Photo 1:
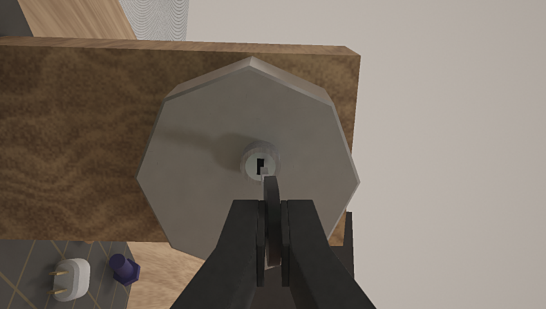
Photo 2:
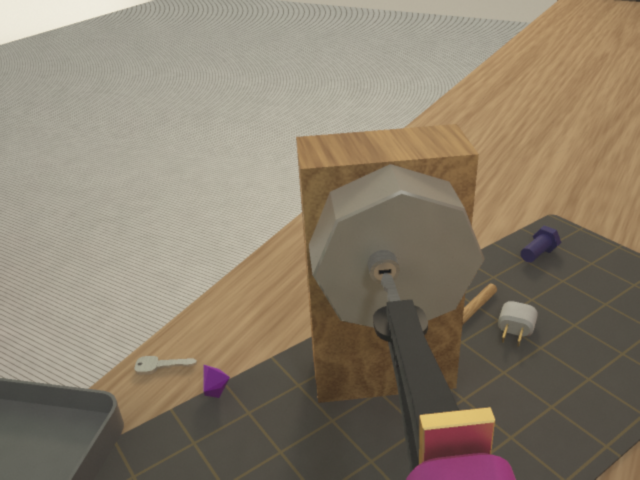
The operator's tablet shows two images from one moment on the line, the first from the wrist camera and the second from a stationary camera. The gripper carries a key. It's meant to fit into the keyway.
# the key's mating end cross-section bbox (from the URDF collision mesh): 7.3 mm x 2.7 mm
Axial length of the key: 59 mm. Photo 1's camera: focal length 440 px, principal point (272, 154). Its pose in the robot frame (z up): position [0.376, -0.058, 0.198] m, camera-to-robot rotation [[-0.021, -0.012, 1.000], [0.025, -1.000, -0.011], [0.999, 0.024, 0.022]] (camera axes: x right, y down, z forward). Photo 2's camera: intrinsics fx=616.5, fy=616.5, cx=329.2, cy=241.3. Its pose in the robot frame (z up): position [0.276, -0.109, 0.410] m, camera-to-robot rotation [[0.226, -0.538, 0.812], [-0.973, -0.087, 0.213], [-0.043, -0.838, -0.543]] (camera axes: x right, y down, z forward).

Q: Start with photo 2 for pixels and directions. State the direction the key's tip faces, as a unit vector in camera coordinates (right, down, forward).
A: [-0.10, -0.48, 0.87]
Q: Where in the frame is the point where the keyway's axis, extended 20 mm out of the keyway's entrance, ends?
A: (391, 292)
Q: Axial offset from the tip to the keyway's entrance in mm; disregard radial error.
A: 5.6 mm
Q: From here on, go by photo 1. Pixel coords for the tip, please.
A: (263, 169)
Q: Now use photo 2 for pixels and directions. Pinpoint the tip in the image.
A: (384, 275)
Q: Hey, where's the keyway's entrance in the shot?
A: (384, 271)
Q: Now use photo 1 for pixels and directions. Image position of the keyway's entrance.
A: (260, 166)
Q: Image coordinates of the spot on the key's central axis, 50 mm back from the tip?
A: (272, 226)
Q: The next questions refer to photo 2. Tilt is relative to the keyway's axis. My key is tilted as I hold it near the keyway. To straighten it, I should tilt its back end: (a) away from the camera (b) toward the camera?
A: a
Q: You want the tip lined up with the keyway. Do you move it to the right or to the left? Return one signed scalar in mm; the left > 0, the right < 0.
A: -0.7
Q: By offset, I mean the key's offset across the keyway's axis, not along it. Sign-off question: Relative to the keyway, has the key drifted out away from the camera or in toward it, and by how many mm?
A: In toward the camera, 1.6 mm
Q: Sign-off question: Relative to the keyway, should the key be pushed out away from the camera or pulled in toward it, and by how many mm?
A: Out away from the camera, 1.6 mm
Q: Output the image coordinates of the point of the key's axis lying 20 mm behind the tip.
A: (391, 294)
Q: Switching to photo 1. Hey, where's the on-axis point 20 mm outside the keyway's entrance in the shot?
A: (259, 185)
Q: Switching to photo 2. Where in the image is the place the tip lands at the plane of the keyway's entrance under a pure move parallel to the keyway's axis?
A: (383, 269)
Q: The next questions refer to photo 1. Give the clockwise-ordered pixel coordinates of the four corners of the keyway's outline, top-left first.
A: (257, 158), (264, 158), (263, 175), (256, 174)
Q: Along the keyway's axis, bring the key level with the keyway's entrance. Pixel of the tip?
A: (263, 164)
